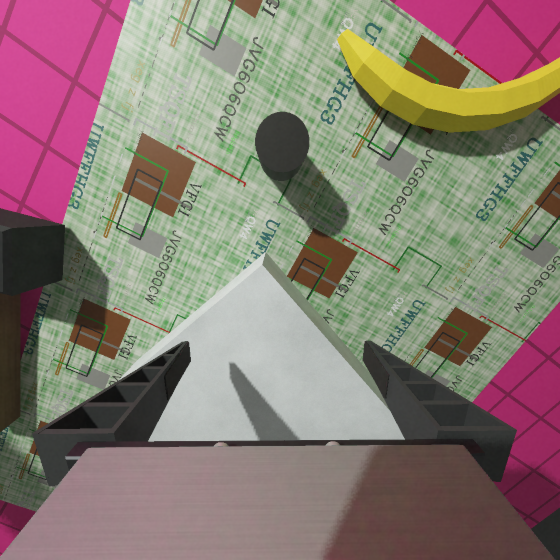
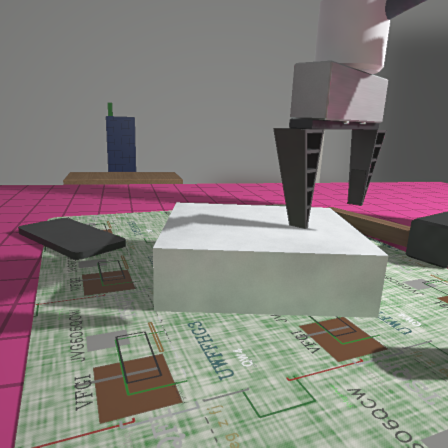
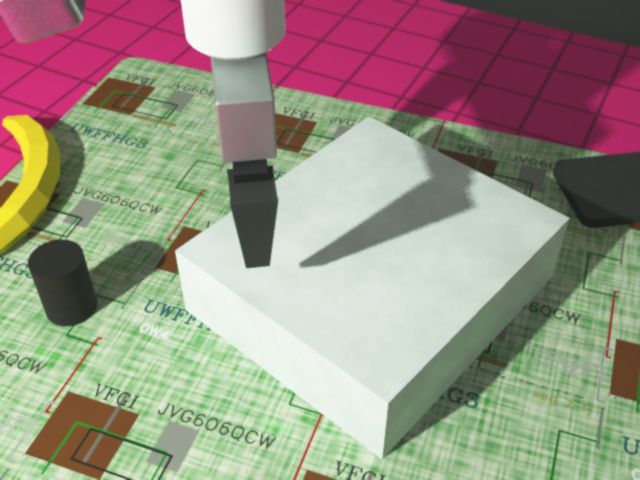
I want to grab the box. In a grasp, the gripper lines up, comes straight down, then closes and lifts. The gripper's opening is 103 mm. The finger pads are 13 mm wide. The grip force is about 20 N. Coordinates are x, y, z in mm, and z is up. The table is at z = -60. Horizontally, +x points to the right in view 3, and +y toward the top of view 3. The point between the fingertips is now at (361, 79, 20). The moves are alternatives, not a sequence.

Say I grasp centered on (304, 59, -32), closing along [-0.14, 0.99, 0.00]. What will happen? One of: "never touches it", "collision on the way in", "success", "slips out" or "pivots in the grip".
never touches it

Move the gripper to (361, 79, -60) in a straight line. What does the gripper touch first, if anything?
The box

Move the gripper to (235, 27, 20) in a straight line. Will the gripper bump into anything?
No
